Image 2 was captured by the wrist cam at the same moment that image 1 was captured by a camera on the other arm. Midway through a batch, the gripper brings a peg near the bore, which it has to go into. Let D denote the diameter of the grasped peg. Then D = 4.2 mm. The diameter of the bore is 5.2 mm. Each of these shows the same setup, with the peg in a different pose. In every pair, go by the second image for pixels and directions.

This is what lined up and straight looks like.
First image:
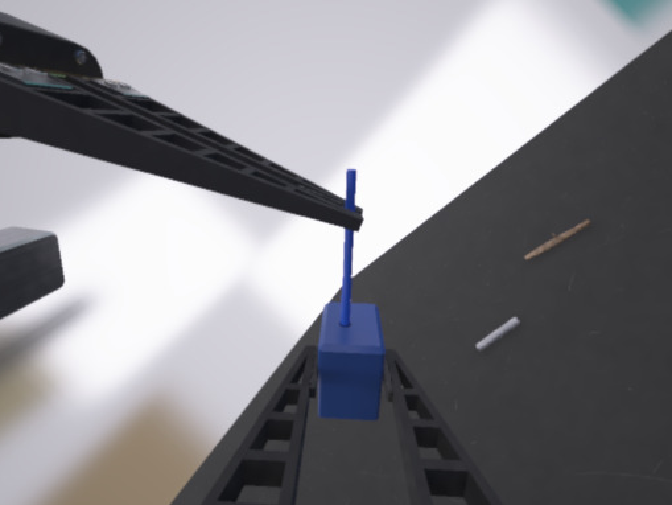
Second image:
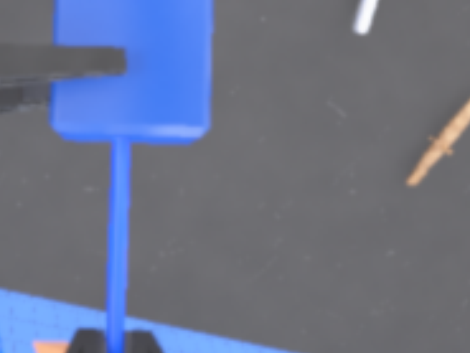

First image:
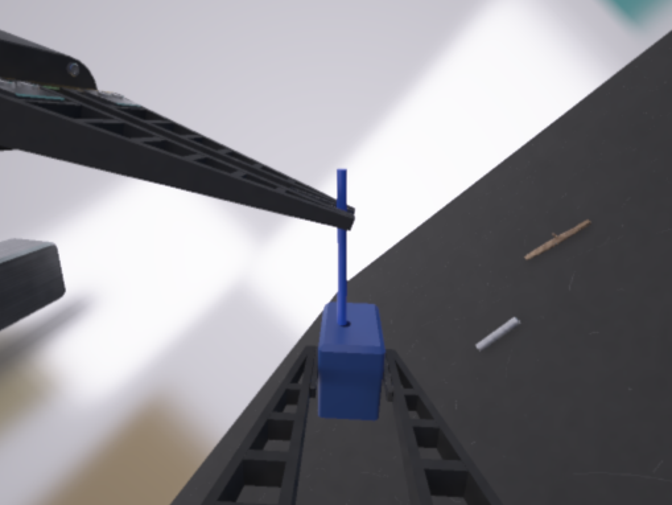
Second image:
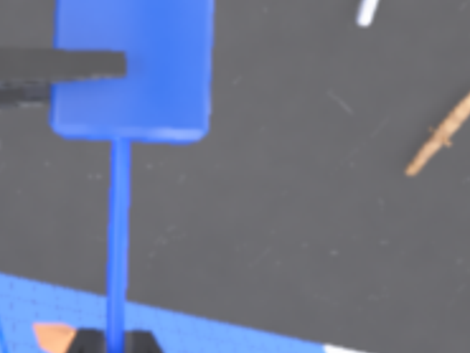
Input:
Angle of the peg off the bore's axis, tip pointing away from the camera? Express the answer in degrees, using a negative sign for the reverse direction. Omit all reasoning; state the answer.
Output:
+2

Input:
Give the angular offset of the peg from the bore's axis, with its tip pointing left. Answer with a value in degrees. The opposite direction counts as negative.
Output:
+1
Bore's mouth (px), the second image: [120, 138]
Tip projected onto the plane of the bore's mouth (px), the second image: [121, 137]

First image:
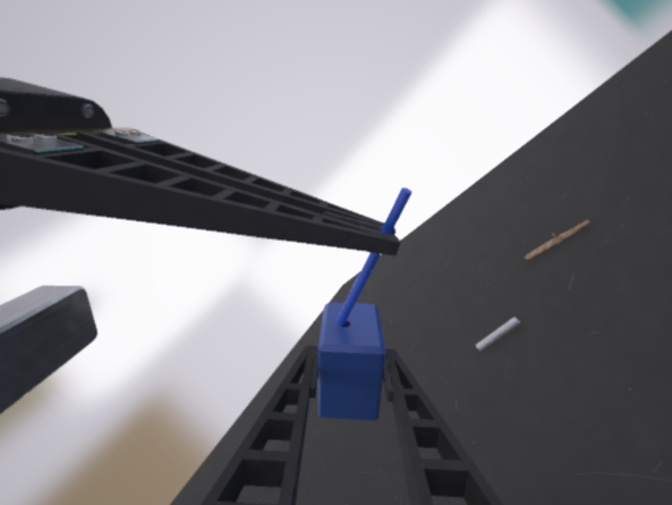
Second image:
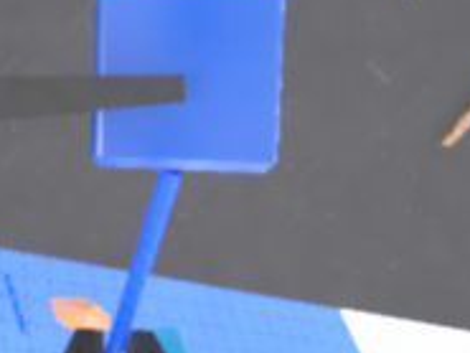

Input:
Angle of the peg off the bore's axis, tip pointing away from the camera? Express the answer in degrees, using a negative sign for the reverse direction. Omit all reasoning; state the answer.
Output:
-17

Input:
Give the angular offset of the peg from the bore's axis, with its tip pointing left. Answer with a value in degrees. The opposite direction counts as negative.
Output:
-14
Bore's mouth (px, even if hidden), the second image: [170, 164]
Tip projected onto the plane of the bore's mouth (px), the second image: [171, 165]
